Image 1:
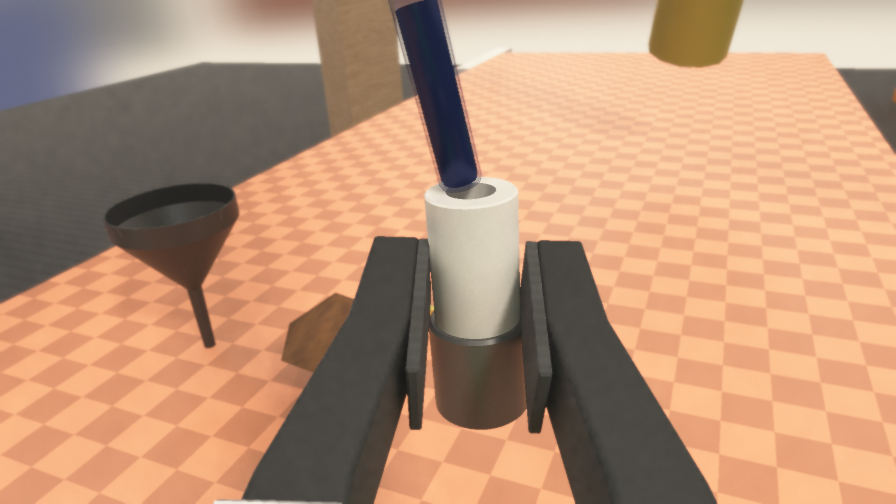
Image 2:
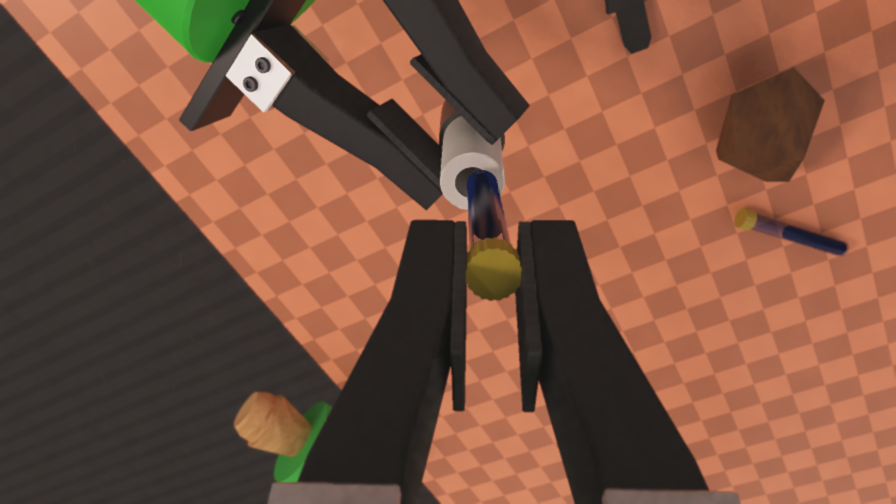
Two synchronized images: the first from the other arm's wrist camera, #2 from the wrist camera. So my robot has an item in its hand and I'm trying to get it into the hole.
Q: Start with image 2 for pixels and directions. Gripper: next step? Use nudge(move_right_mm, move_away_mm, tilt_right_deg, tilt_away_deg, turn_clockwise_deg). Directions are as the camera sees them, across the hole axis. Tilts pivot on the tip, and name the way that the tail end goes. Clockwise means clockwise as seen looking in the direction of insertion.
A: nudge(-2.8, 0.0, -1, 12, 0)
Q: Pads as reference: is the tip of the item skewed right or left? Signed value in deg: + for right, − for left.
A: -2
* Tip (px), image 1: [461, 183]
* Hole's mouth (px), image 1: [470, 190]
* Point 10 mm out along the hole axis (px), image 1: [468, 141]
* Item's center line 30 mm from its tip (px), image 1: [422, 32]
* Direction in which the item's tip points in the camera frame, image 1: [0.24, 0.83, 0.51]
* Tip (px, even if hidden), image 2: [482, 184]
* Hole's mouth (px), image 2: [472, 182]
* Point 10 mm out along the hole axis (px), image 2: [472, 200]
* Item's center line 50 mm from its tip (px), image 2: [490, 250]
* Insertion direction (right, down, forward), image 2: [0.03, -0.57, 0.82]
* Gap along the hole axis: 1 mm
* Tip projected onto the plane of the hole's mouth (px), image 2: [482, 182]
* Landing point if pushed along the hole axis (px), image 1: [461, 187]
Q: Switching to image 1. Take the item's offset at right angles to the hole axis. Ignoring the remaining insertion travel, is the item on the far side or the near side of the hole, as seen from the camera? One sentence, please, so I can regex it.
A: It is on the far side.
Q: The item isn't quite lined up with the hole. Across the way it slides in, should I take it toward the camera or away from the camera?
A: toward
